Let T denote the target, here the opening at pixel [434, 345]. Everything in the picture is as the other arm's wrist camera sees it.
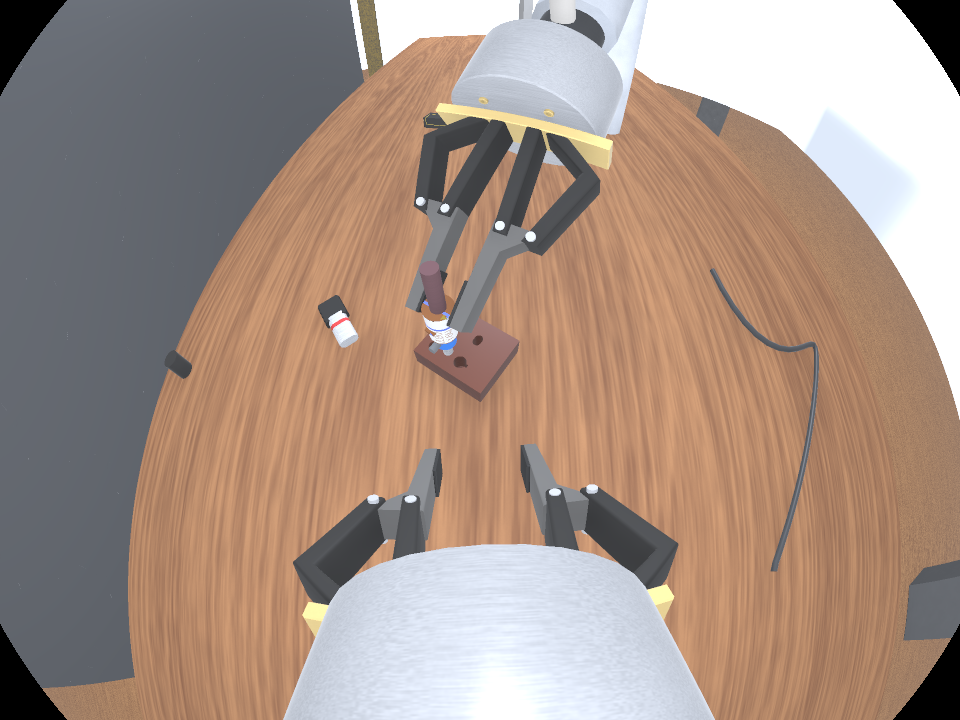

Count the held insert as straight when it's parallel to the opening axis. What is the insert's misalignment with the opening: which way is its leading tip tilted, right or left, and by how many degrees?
Right, 2 degrees
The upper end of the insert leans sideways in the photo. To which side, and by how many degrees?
Left, 2°
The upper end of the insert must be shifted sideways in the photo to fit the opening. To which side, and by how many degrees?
Right, 2°
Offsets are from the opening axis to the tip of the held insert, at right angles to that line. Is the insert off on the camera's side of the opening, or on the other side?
the camera's side
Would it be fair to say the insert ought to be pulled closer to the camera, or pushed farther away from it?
pushed
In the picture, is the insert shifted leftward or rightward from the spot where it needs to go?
It's shifted rightward.
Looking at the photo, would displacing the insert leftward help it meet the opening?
Yes
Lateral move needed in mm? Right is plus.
-7.7 mm
